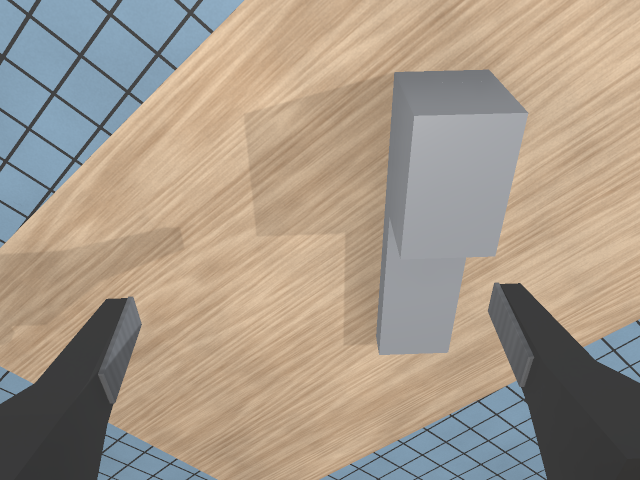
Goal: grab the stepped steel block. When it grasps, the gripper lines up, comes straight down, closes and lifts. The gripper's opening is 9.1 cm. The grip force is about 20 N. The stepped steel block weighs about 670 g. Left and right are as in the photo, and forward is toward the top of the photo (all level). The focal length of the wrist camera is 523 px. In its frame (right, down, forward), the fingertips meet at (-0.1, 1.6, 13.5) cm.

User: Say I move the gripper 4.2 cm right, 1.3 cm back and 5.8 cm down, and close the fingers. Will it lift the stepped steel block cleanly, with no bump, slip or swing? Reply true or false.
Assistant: true

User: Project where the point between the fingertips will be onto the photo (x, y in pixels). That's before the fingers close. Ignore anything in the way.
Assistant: (427, 218)

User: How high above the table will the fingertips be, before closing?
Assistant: 1.4 cm
